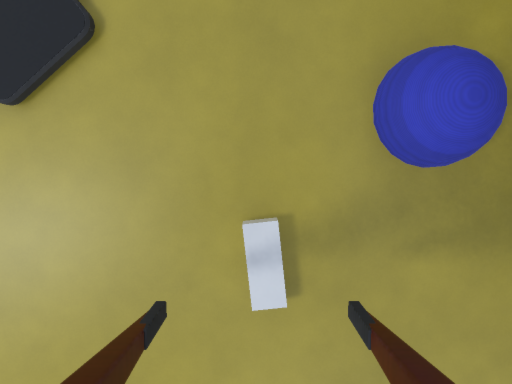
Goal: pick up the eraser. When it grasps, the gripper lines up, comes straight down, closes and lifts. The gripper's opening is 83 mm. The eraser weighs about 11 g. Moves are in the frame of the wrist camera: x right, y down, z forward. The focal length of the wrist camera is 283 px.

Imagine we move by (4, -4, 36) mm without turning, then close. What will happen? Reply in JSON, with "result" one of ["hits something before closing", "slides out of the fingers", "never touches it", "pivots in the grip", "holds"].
{"result": "never touches it"}

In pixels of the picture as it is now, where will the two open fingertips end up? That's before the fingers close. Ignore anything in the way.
(192, 276) and (334, 276)

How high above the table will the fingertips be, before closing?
16 mm
